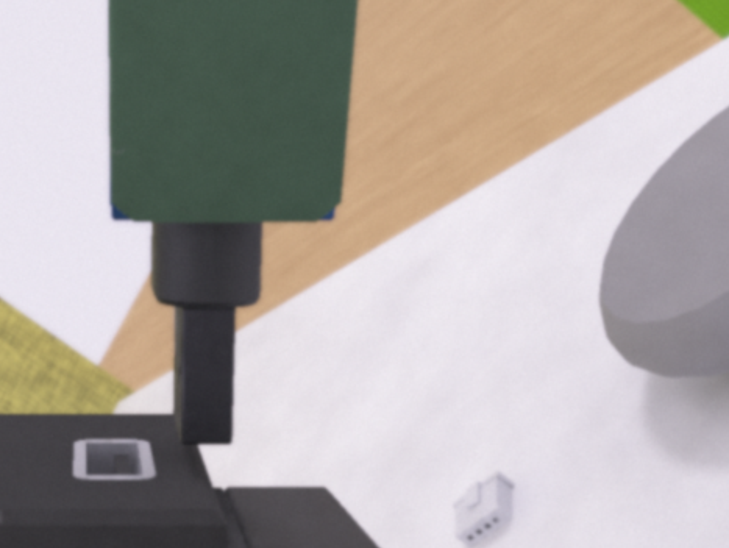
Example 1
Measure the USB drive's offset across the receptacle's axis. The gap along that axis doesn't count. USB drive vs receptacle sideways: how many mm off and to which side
7.9 mm, right

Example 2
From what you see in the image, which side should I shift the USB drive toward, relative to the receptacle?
The left
